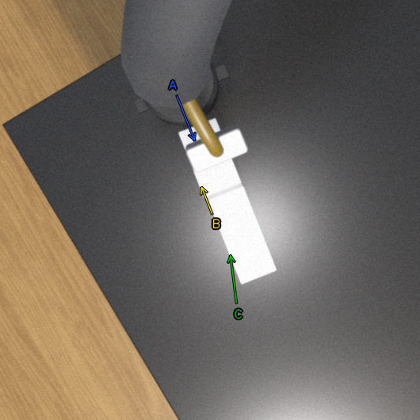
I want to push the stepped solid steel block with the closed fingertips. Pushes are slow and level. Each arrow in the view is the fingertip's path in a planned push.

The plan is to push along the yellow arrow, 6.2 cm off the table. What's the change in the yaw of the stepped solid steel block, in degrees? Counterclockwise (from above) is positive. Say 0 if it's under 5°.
-6
